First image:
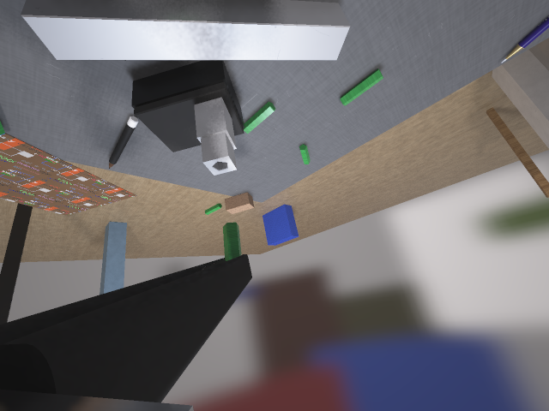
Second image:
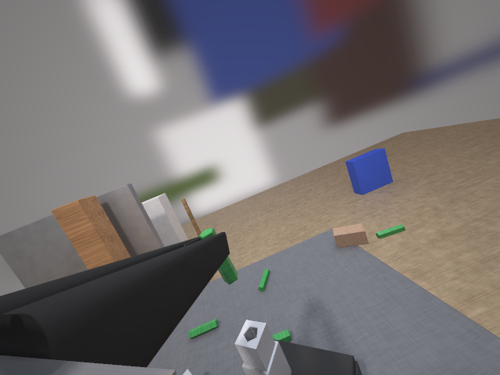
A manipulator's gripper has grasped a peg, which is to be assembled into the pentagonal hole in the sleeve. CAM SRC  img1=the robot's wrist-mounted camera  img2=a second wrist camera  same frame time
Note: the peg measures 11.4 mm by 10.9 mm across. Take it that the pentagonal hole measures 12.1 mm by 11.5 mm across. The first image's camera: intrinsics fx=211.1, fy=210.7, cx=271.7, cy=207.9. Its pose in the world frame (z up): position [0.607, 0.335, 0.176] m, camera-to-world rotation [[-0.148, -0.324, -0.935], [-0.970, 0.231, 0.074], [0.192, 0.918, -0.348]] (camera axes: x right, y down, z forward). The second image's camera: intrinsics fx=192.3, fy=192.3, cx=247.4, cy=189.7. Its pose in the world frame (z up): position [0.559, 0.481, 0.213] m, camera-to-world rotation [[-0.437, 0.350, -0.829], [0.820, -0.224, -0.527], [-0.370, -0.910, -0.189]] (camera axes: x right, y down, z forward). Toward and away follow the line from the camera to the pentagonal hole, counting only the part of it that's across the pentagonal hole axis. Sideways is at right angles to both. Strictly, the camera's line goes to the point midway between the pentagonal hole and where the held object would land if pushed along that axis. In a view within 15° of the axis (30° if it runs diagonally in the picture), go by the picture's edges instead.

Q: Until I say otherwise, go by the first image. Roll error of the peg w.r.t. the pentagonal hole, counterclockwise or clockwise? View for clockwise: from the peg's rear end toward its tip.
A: counterclockwise

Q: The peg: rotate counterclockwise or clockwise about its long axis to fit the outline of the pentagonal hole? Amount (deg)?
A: clockwise, 13.0 degrees

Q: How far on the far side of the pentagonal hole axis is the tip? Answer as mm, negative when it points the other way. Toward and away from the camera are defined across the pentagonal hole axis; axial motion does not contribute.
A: 5.9

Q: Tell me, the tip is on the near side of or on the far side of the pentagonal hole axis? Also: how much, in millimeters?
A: far side, 5.9 mm

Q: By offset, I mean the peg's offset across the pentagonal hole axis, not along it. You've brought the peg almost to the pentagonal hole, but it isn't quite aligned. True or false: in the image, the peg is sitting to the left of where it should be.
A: False

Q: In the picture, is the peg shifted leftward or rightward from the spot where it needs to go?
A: It's shifted rightward.

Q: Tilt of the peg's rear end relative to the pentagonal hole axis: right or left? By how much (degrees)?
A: left, 2.5 degrees

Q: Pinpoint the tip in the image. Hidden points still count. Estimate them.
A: (230, 224)

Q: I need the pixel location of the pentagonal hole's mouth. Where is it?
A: (220, 166)

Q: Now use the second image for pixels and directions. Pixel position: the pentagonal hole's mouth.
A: (250, 333)

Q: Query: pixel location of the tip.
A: (232, 278)

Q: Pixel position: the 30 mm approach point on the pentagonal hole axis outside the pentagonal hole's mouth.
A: (236, 302)

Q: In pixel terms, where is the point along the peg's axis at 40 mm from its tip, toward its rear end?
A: (208, 236)

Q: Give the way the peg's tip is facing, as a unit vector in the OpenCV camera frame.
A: [0.39, 0.88, 0.27]

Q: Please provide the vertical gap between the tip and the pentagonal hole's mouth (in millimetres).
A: 46.3 mm

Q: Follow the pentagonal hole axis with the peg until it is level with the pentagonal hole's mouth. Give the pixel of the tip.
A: (254, 325)

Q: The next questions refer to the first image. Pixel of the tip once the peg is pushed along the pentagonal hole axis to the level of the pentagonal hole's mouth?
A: (223, 170)
